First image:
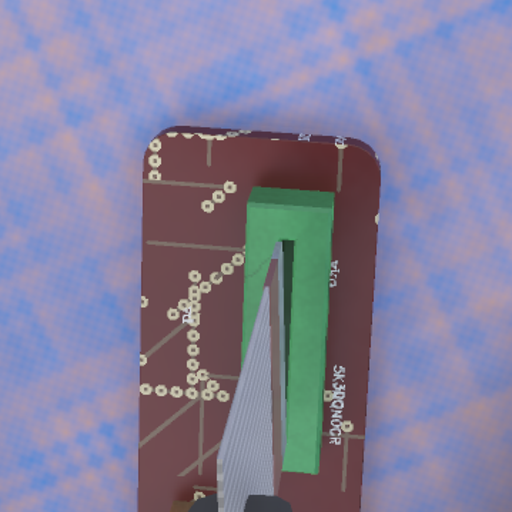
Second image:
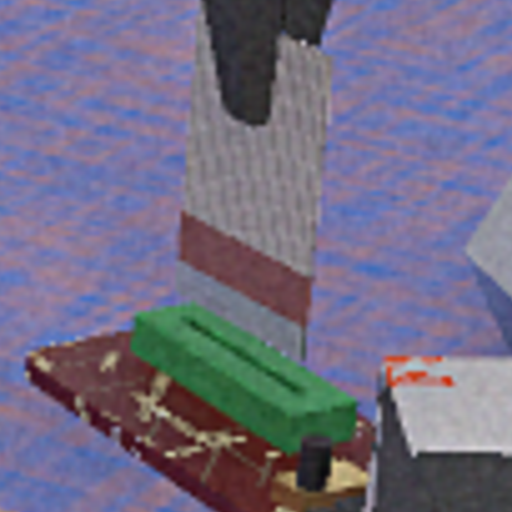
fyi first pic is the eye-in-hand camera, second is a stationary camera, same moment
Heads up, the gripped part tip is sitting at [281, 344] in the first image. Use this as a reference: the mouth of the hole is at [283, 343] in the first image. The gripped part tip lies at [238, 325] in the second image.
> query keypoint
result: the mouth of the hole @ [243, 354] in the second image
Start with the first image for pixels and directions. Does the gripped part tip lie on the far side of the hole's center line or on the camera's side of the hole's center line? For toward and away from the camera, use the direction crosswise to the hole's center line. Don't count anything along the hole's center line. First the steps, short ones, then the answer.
The first image: tip at [281, 344], hole at [283, 343]
The second image: tip at [238, 325], hole at [243, 354]
Let g be the gap along the axis, d the offset away from the first image's camera, and s the offset to the right in the first image
s ≈ -0.2 mm
In the first image it looks 0.2 mm out along the axis: 0.51 g + 0.86 d = 0.2
In the second image it looks 3.2 mm out along the axis: 0.92 g - 0.34 d + 0.18 s = 3.2
Solving: g = 3.0 mm, d = -1.5 mm
Final answer: Camera's side

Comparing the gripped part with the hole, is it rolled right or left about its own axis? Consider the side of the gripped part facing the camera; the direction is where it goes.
Left

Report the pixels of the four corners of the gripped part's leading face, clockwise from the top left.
[276, 244], [282, 244], [286, 441], [280, 440]

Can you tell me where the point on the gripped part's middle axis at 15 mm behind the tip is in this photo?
[262, 431]

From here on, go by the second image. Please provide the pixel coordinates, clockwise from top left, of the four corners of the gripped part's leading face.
[175, 292], [180, 291], [303, 359], [298, 360]

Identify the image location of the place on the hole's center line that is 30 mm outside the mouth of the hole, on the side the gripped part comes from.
[266, 101]

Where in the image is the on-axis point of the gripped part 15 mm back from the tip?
[249, 200]

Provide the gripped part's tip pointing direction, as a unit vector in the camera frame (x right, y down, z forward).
[-0.04, 0.87, 0.49]

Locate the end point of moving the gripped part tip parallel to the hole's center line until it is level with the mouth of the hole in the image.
[236, 349]

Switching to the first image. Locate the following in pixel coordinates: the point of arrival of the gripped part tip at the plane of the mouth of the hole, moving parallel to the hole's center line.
[284, 330]

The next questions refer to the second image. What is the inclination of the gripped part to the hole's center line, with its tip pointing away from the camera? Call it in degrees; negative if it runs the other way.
0

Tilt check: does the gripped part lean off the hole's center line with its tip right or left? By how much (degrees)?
0°
